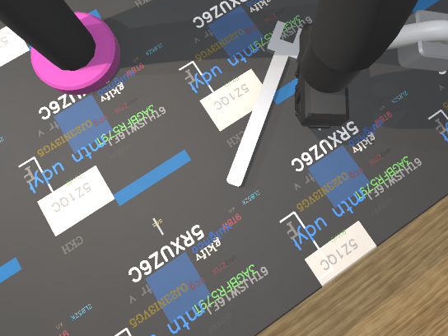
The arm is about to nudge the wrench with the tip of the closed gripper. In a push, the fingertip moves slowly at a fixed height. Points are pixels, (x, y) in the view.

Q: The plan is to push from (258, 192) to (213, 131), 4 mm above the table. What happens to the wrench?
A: It slides, and turns clockwise by about 30° (seen from above).

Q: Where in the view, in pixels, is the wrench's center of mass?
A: (266, 95)
